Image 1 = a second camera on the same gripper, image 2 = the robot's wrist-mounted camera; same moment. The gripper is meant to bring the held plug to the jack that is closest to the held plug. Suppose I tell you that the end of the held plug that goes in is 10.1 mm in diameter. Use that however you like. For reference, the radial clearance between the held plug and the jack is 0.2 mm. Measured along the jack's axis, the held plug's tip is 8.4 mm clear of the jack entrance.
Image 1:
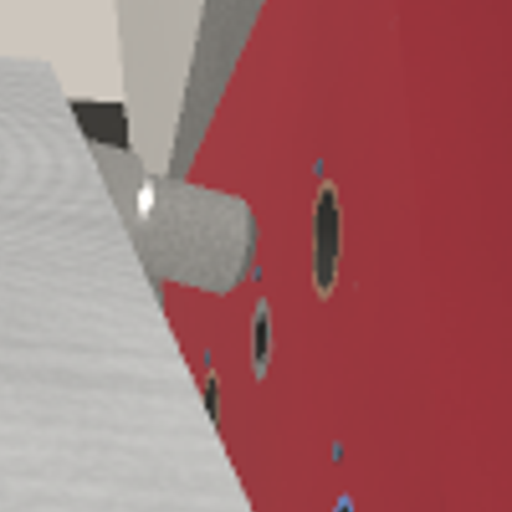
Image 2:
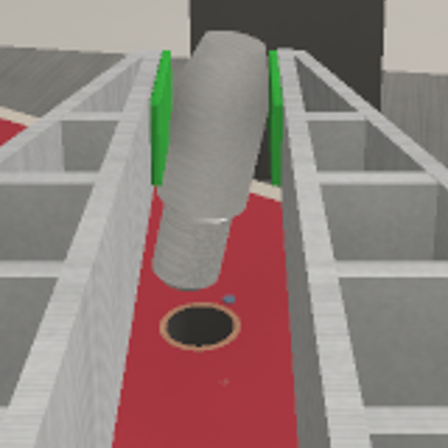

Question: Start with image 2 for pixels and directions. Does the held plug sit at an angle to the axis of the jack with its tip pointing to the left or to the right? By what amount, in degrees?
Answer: Left, 12°

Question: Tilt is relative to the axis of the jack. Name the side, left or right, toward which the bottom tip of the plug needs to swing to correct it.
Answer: right

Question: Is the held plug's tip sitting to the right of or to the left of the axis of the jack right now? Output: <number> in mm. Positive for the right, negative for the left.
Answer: -2.3
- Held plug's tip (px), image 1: [244, 249]
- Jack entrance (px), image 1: [325, 238]
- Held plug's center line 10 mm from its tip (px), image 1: [156, 225]
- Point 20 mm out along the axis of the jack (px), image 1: [140, 221]
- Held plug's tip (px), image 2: [183, 277]
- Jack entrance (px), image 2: [200, 325]
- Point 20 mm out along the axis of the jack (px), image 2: [198, 208]
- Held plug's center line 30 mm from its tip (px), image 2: [223, 95]
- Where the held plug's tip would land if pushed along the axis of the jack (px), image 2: [184, 325]
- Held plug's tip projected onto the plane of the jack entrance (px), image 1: [322, 257]

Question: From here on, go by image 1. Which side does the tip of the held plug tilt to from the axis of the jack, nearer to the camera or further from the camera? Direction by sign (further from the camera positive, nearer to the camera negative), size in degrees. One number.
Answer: +7

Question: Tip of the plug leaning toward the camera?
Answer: No
